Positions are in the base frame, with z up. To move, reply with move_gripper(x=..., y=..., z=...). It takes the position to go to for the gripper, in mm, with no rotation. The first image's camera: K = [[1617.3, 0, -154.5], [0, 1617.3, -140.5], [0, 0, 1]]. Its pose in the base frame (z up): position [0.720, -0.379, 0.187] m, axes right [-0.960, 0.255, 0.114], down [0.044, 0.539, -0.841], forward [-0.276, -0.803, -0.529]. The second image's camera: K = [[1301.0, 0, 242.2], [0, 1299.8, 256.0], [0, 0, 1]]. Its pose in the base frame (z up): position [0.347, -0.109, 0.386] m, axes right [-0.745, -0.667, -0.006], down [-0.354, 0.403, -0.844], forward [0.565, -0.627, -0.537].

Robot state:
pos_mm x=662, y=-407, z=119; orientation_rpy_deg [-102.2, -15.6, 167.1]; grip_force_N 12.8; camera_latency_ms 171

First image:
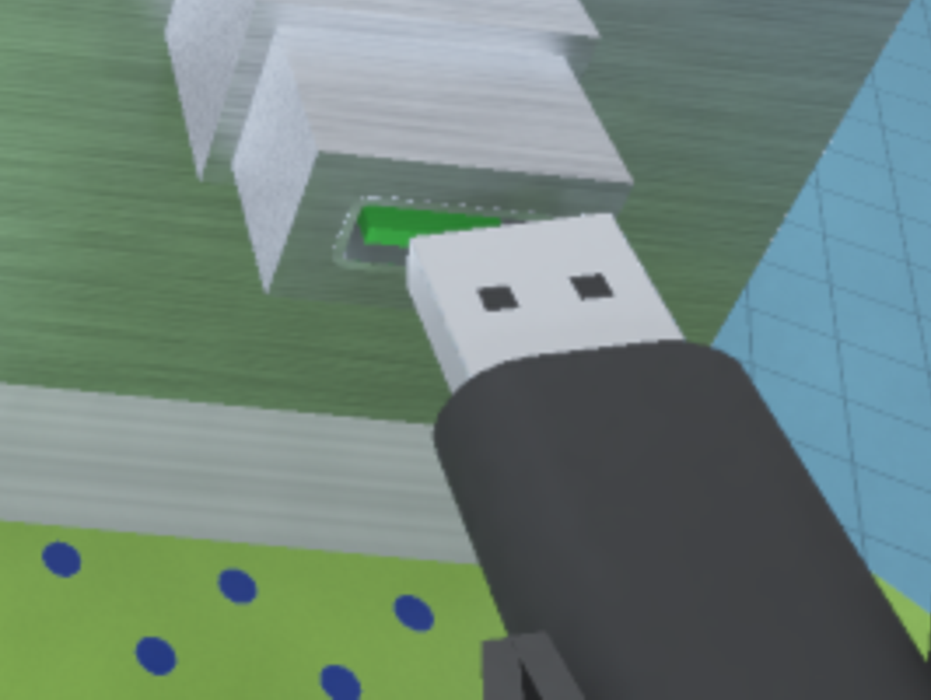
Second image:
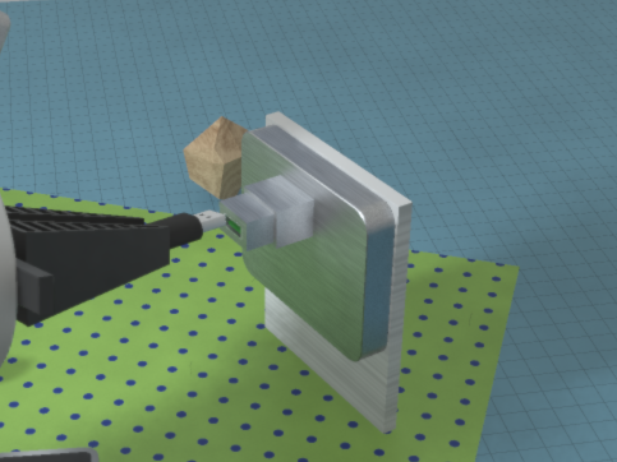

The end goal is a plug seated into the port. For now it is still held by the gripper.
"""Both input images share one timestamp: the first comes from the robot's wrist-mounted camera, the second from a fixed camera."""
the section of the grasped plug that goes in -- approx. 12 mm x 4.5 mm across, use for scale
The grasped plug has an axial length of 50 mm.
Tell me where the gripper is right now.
x=662, y=-407, z=119

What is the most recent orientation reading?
[-102.2, -15.6, 167.1]

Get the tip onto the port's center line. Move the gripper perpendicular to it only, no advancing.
move_gripper(x=662, y=-407, z=113)
